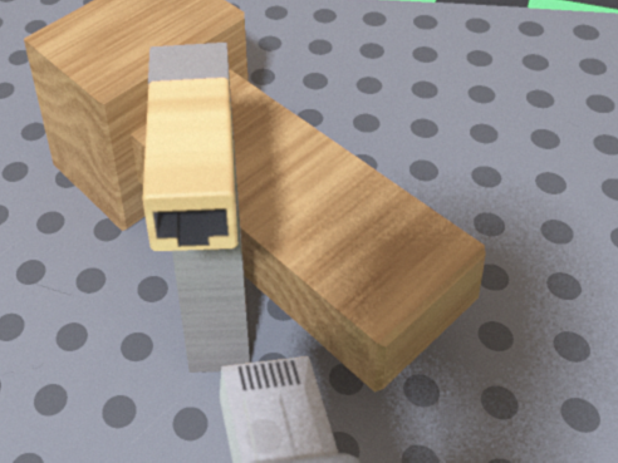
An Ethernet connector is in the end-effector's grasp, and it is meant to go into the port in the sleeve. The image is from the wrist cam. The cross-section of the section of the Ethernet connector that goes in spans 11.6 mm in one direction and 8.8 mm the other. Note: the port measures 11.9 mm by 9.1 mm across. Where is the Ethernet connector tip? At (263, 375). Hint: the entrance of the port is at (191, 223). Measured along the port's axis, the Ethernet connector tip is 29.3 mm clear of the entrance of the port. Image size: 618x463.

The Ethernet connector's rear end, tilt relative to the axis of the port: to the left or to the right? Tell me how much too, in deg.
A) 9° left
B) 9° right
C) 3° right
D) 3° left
B
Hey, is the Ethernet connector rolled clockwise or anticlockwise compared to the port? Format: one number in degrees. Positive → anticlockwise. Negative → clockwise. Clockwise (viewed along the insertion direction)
-6
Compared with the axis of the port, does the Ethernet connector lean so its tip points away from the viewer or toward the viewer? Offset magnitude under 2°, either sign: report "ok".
away
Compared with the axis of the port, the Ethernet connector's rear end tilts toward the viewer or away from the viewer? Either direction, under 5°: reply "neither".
neither
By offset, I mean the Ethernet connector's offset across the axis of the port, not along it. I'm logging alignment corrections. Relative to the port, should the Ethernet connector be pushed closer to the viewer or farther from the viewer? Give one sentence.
It should be pushed farther from the viewer.
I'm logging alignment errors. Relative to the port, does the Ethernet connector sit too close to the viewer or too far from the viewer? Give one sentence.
It sits too close to the viewer.
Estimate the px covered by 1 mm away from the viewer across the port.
4.1
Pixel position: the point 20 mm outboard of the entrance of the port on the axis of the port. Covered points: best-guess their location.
(191, 334)
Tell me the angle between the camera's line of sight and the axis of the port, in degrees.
51
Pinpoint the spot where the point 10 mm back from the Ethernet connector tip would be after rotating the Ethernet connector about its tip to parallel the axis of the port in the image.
(268, 450)
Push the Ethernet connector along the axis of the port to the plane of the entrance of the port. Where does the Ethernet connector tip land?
(251, 203)
